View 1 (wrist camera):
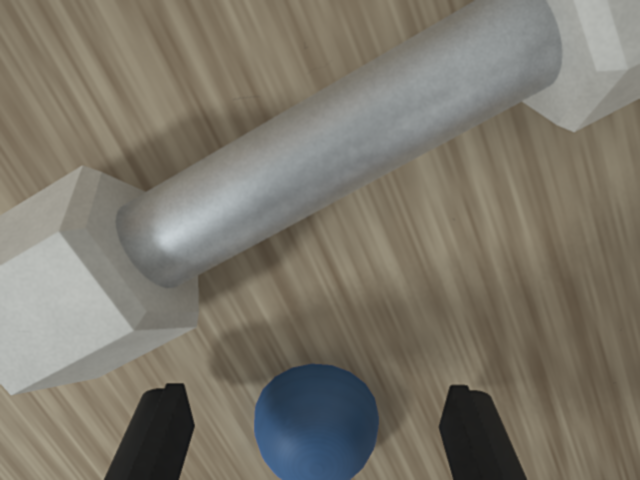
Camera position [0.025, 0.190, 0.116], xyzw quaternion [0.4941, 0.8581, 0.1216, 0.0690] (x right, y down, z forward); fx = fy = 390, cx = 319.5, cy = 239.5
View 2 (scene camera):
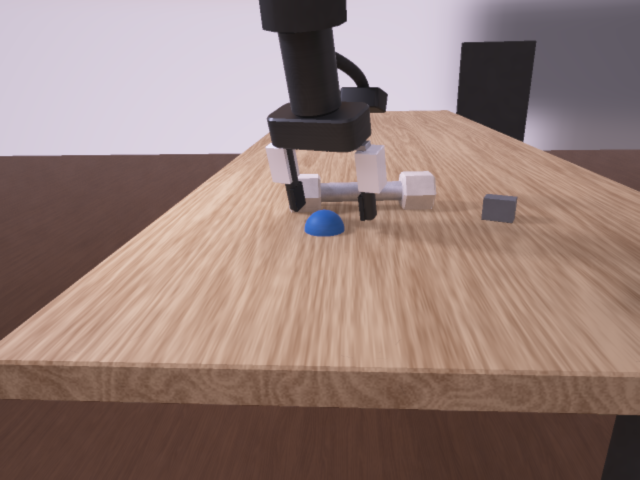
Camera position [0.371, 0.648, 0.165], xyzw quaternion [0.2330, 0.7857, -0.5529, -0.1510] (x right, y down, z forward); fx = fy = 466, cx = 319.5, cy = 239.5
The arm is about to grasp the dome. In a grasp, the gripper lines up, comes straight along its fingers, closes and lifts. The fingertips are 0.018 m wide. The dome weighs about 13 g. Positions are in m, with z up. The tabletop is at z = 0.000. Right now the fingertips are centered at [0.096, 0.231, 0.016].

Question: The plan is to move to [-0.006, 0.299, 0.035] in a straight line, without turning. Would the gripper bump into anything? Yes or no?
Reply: No
